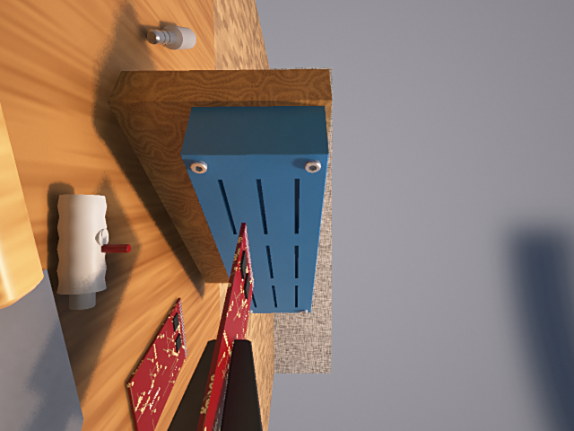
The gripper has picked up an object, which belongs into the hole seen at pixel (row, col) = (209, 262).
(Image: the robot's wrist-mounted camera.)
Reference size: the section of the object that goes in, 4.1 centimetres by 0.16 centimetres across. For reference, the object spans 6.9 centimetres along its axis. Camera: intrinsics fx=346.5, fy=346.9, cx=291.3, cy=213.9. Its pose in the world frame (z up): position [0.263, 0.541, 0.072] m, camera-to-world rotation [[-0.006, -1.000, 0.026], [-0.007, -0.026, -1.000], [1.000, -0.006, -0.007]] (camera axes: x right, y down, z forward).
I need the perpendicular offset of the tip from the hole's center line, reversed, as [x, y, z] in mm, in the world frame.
[3.0, 4.8, 5.4]

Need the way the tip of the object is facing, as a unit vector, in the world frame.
[0.73, -0.68, 0.06]

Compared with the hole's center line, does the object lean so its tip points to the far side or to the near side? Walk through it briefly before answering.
If it were straight, the object would be seen about 63° from end-on
It's seen about 54° from end-on
Its back end leans 63 - 54 = 9° to the near side, so its tip points to the far side
Answer: far side

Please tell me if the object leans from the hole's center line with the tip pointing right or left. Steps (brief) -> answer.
Tip at [248, 255]
50 mm back along its center line: [225, 382]
If it were straight, that would be at [238, 389]
The difference has a component of 12.4 px left
At about 3.11 px/mm, that's 12.4 / 3.11 = 4.0 mm
Its back end leans asin(4.0 / 50) = 5° that way, so its tip points right
Answer: right

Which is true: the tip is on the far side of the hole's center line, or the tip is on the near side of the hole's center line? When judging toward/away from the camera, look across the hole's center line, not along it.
far side

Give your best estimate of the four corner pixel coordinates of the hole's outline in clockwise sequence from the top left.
[255, 179], [260, 179], [267, 234], [263, 234]

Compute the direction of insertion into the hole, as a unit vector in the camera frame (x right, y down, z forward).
[0.00, -0.83, 0.56]

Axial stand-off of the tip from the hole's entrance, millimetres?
19.3 mm

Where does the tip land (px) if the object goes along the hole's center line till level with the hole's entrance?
[251, 217]

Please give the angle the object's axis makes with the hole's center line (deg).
11°
